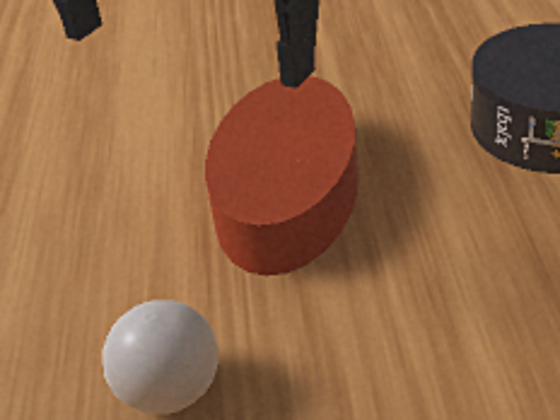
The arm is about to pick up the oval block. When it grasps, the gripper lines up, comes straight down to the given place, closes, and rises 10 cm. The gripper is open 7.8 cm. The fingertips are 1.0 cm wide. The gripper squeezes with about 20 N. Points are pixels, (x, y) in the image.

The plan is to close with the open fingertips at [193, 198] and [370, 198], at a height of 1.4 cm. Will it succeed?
Yes.
